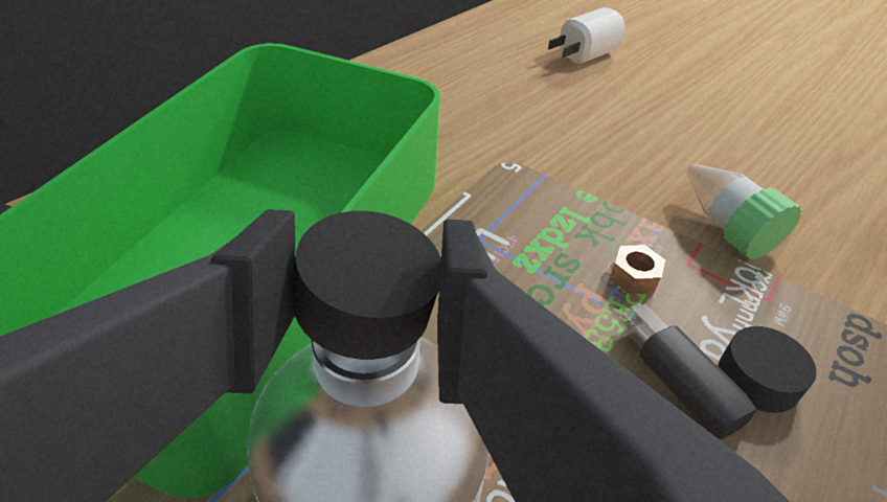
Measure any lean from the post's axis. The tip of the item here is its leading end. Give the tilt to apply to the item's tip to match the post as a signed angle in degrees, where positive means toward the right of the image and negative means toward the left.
+9°
